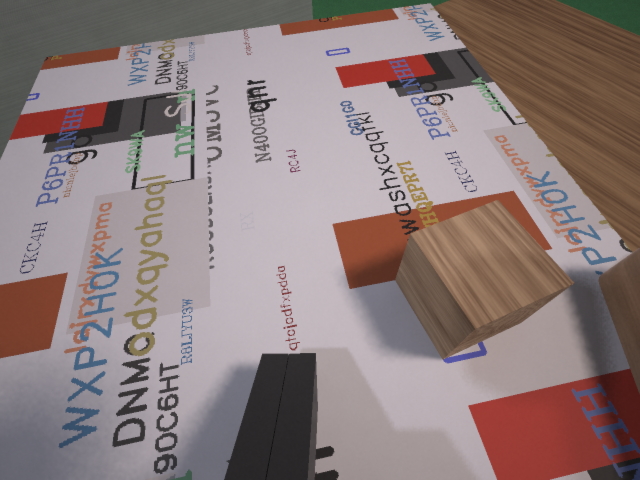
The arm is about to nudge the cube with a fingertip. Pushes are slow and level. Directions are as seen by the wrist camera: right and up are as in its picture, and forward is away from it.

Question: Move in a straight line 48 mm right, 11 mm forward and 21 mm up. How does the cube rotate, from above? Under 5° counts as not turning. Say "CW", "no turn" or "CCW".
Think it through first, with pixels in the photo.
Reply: The push goes from (290, 380) to (437, 303).
In the photo, it goes mostly right.
The center of mass is at (469, 281). Projected to the push's height, it's at (465, 286).
The push's line passes through the center of mass.
Pushing right, through the center of mass, slides it with almost no turn.
Answer: no turn
